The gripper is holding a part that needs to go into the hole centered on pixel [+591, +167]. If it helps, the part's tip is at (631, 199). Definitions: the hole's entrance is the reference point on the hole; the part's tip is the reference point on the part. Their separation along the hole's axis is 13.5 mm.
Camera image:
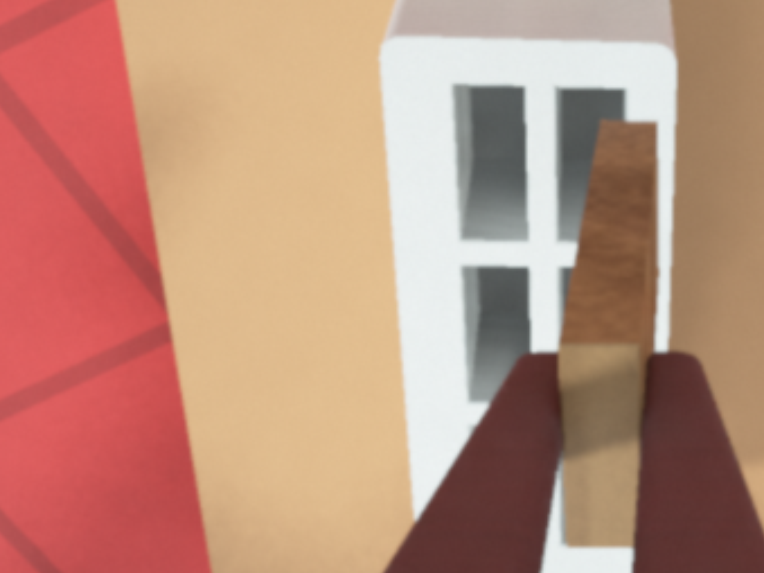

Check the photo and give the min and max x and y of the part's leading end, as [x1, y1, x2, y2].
[601, 119, 659, 275]
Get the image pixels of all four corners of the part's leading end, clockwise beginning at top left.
(601, 119), (658, 120), (659, 275), (605, 274)
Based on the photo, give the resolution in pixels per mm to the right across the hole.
8.3
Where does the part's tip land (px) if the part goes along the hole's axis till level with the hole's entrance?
(629, 148)
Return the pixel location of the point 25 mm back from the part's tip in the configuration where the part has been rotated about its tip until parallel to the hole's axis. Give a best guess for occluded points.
(635, 312)
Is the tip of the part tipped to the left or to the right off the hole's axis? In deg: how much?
3 deg right
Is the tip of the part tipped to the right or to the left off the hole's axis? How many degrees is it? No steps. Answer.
3 deg right
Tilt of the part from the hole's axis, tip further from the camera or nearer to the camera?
Further
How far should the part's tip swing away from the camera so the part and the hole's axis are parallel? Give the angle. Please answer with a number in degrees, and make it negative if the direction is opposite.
-7
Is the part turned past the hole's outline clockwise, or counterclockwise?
counterclockwise
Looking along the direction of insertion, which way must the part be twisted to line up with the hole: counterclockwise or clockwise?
clockwise
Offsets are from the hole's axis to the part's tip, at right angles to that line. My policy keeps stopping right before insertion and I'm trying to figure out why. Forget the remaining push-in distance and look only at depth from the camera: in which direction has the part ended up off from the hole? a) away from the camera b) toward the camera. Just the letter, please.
b
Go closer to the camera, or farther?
Farther.
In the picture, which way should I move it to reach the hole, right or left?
left
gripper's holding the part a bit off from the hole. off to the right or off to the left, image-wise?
to the right
